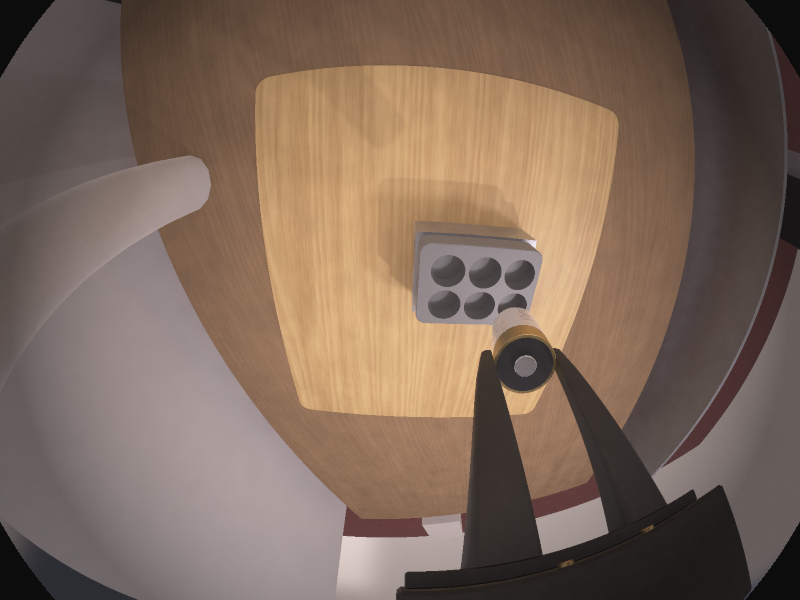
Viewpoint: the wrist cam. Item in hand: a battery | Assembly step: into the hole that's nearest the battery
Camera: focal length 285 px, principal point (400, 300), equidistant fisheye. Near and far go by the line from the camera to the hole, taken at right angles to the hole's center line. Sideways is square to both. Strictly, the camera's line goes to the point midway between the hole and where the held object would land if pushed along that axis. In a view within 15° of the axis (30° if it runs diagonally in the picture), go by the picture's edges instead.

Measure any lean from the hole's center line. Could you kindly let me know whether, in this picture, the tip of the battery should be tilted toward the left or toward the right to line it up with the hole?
The tip should be tilted toward the left.
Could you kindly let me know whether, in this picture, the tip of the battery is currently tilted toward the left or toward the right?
The tip is tilted toward the right.
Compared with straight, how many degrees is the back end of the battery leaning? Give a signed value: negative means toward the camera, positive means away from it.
-23°
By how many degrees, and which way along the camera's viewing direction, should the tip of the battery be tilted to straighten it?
23° toward the camera
